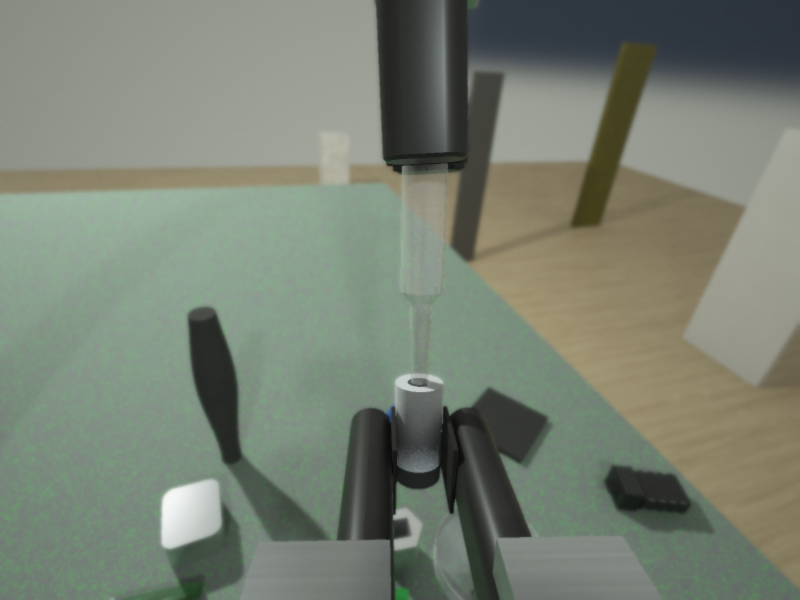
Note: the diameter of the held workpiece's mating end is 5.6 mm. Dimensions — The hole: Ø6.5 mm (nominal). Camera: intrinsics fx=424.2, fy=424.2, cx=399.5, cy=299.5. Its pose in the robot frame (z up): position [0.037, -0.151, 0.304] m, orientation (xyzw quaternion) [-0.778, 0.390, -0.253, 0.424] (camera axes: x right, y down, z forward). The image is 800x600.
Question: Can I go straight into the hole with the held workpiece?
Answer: Yes. It's lined up and straight, so push it straight in.
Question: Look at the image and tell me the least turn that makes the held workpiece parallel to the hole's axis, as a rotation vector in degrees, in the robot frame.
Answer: [0, 0, 0]
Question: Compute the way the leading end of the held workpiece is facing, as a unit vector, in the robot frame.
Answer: [-0.25, -0.23, -0.94]
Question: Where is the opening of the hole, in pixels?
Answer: (419, 382)
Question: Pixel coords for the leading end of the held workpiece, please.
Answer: (419, 381)
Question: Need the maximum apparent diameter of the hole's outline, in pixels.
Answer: 24 px
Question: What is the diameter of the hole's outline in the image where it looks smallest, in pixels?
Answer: 9 px
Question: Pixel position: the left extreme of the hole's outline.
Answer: (407, 381)
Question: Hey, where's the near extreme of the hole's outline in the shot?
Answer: (419, 386)
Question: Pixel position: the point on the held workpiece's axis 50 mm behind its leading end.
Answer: (424, 191)
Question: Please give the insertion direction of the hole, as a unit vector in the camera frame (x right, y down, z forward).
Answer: [-0.01, 0.98, 0.19]
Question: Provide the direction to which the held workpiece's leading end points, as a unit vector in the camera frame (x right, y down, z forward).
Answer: [-0.02, 0.98, 0.19]
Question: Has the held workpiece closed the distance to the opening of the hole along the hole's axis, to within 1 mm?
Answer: Yes
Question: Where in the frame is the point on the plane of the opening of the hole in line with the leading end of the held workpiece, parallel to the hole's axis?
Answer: (419, 382)
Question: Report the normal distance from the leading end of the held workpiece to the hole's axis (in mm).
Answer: 0.0 mm
